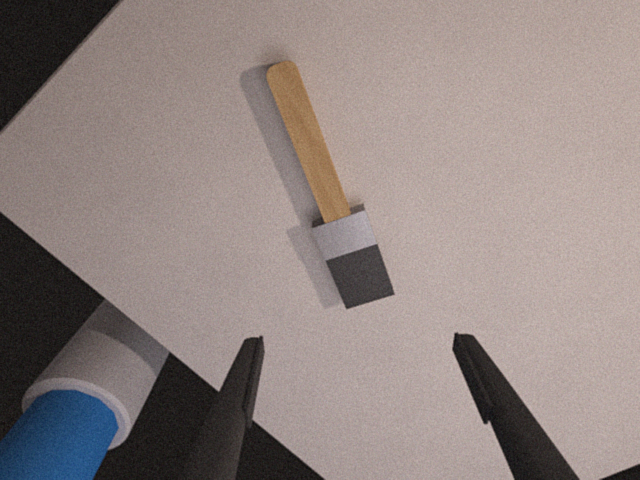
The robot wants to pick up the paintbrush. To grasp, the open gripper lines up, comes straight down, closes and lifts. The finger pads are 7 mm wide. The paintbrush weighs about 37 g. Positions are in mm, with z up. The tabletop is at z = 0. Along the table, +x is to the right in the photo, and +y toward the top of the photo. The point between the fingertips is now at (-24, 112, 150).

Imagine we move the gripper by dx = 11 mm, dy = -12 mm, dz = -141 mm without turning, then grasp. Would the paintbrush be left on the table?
No
